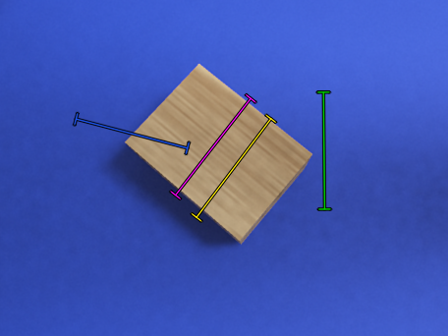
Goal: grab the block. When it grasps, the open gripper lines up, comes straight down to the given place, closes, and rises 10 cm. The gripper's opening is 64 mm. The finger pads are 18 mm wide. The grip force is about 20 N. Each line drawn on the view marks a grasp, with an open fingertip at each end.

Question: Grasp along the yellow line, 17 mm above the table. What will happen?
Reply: It's held firmly, and lifts cleanly.
